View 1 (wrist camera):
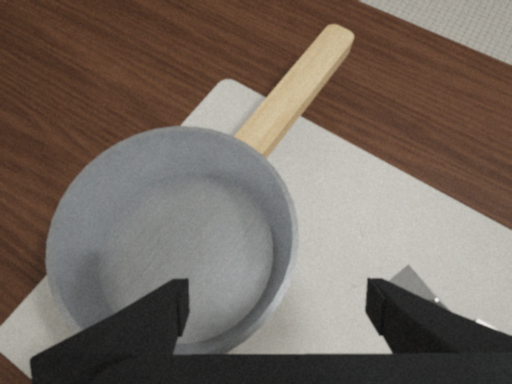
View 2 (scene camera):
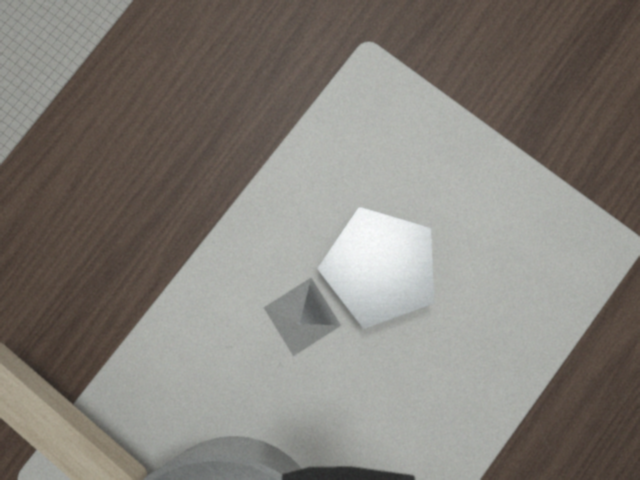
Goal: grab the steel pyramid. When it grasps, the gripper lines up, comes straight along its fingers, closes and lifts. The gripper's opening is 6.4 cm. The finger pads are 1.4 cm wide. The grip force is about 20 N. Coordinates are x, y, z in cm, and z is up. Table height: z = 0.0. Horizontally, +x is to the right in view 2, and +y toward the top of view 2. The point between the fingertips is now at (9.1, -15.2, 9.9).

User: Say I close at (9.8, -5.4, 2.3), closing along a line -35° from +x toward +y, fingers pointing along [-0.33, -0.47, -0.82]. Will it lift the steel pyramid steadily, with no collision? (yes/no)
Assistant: no
